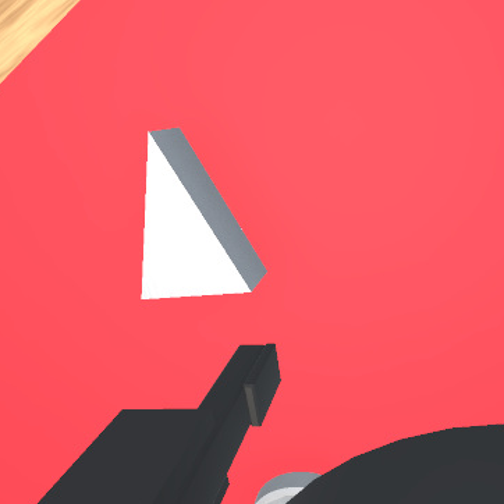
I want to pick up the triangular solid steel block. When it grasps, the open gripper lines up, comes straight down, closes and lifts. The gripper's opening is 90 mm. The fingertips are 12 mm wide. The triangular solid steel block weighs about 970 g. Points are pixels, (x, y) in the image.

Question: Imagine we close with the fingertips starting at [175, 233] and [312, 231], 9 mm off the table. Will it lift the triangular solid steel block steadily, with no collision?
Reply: No
